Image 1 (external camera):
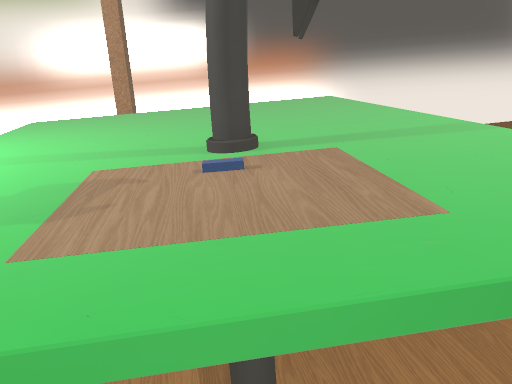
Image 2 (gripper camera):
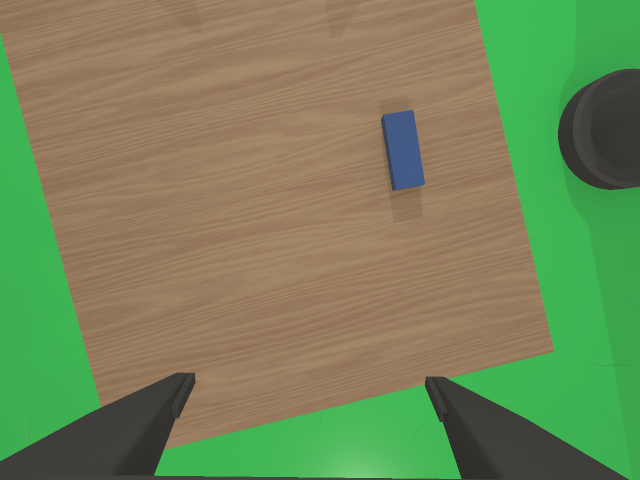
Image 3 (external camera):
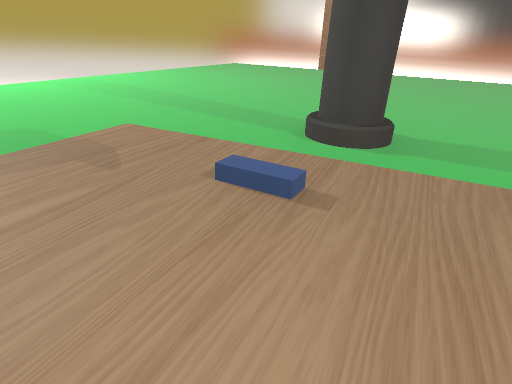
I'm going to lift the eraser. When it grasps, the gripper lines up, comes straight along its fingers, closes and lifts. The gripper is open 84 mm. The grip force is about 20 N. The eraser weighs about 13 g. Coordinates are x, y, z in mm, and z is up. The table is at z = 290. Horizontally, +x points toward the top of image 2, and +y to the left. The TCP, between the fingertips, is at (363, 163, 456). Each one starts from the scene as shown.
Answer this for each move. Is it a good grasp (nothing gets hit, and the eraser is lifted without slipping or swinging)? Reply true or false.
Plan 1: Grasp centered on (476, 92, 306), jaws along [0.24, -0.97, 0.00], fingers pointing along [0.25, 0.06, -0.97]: false
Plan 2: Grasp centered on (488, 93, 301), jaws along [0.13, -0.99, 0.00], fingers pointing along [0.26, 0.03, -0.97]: true
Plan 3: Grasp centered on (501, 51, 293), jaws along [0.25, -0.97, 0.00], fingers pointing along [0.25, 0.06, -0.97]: false
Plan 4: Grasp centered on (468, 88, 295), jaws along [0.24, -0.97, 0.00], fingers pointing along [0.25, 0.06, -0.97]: true
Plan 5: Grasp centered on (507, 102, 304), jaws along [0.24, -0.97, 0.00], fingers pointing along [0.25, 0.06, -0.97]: false
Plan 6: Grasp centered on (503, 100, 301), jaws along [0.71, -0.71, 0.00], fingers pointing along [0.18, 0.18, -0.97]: false
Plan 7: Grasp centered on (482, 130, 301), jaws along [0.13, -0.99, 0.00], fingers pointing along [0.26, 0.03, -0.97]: false
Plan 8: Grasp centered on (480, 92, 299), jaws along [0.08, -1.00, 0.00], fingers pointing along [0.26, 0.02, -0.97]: true
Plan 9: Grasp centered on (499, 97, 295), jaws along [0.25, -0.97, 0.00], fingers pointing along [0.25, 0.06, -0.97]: true
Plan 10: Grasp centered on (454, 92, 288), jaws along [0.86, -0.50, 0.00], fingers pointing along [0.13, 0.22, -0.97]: false
